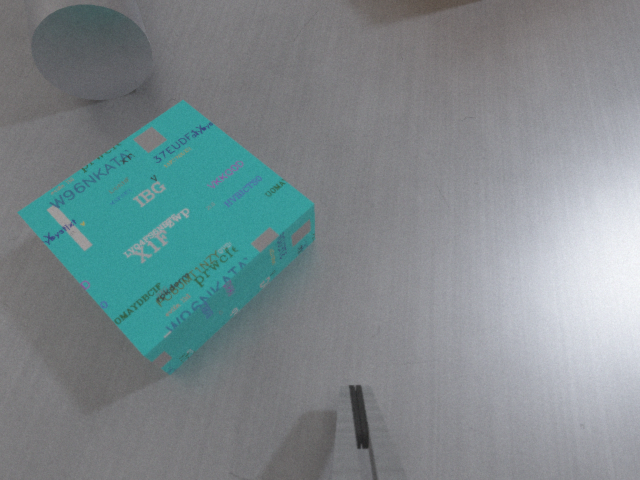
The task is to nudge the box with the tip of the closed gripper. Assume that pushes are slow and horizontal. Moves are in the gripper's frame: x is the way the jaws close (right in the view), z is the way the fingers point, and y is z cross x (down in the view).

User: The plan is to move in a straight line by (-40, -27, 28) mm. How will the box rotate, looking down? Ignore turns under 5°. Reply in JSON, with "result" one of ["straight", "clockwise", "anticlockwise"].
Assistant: {"result": "straight"}

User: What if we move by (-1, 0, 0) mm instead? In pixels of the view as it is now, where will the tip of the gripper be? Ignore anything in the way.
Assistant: (351, 391)
